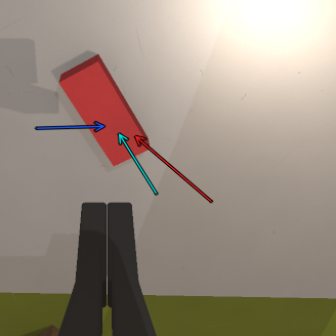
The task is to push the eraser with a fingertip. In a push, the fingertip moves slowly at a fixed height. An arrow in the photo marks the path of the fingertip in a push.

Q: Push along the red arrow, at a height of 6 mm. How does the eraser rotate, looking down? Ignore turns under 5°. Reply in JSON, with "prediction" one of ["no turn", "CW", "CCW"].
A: {"prediction": "no turn"}
